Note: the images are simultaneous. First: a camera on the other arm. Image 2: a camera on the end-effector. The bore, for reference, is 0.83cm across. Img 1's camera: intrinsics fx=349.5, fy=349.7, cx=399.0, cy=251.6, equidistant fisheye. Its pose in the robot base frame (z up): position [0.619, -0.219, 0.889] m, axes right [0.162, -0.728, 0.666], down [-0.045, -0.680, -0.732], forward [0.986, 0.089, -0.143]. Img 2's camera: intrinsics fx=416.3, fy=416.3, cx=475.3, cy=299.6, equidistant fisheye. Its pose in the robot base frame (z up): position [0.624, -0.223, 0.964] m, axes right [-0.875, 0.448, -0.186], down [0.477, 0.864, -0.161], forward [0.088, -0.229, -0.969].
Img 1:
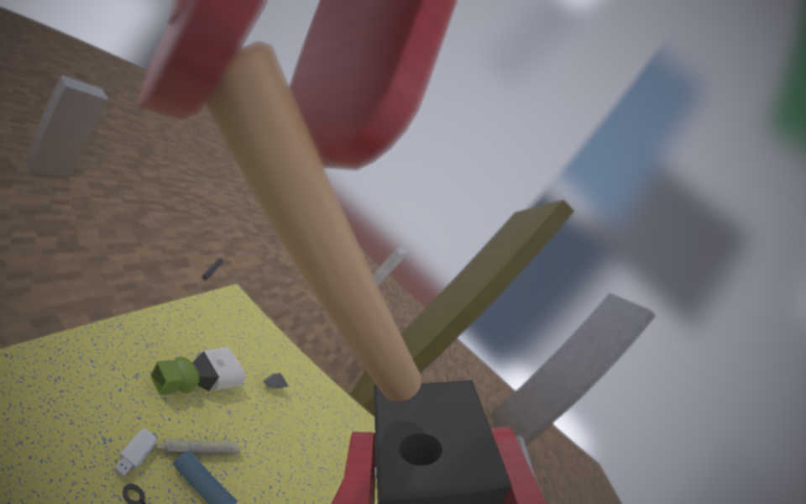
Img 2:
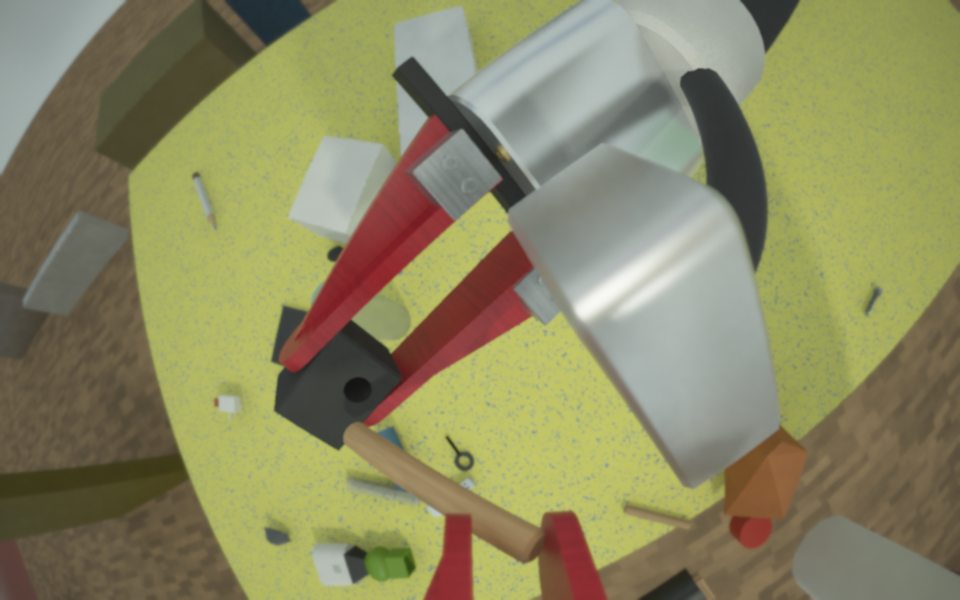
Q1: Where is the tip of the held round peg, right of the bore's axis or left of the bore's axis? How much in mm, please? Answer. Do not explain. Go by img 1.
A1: 4.2 mm left
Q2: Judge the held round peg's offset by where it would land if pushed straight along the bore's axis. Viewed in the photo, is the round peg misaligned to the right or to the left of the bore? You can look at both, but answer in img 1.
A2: Left
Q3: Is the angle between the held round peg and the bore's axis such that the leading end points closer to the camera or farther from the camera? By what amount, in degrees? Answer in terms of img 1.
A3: 23 degrees farther
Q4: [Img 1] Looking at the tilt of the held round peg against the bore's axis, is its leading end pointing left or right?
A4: Right
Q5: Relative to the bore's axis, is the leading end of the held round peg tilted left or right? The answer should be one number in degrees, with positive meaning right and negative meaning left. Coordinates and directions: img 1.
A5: 15
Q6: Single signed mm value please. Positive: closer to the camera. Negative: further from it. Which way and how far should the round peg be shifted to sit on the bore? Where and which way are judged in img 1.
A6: 7.5
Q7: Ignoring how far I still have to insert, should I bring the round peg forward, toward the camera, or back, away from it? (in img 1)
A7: I should bring it forward.
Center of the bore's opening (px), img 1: (420,448)
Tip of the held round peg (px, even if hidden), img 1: (402,385)
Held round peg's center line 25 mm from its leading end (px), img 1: (353,302)
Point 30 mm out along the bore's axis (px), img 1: (431,315)
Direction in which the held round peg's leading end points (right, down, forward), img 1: [0.27, 0.73, 0.63]
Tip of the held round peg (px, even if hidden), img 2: (353,433)
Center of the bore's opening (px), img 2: (357,390)
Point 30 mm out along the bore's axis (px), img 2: (375,450)
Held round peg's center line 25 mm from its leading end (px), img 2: (414,476)
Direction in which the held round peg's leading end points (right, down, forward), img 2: [-0.76, -0.18, 0.63]
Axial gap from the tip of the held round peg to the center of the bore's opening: 10.0 mm
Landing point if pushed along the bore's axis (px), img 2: (349,415)
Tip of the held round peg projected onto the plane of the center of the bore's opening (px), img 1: (401,420)
